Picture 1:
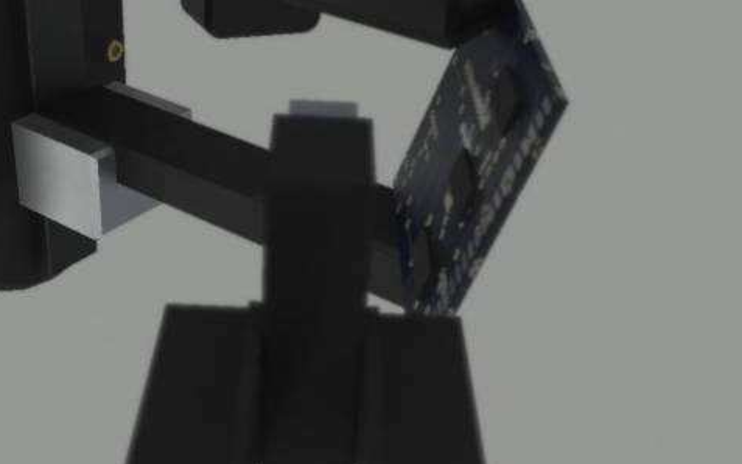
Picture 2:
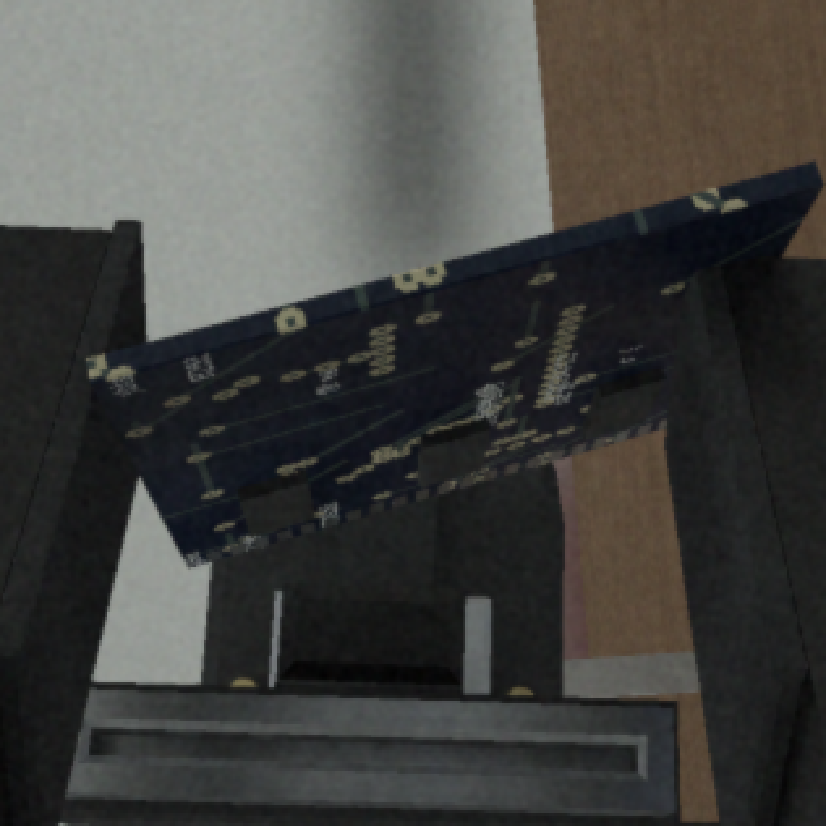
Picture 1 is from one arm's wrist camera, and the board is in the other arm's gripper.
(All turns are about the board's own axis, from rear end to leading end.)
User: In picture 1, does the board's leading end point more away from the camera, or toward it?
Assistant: Toward

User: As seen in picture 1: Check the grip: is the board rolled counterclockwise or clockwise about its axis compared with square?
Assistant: Clockwise

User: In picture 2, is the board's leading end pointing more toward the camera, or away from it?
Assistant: Away

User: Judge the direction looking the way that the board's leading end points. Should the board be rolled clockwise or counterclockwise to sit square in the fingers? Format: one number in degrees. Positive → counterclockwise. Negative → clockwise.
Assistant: -18.4

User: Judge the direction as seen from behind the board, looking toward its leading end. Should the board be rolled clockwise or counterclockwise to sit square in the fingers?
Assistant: Clockwise
